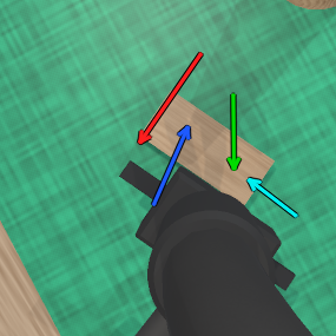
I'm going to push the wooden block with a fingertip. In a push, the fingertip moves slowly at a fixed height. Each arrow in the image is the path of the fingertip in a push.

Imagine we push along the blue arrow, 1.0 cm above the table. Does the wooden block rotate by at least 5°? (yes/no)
yes
